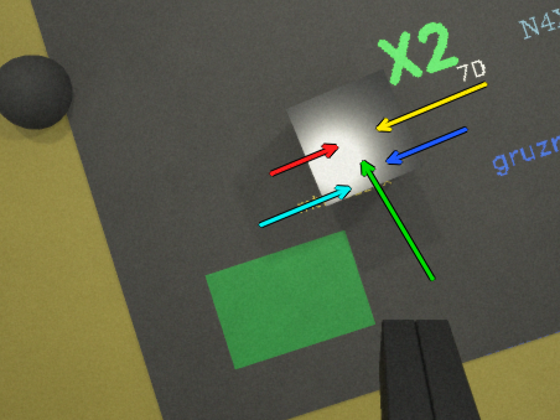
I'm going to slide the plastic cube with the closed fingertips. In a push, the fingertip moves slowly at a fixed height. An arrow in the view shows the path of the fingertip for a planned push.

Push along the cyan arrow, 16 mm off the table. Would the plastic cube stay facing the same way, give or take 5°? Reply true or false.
false
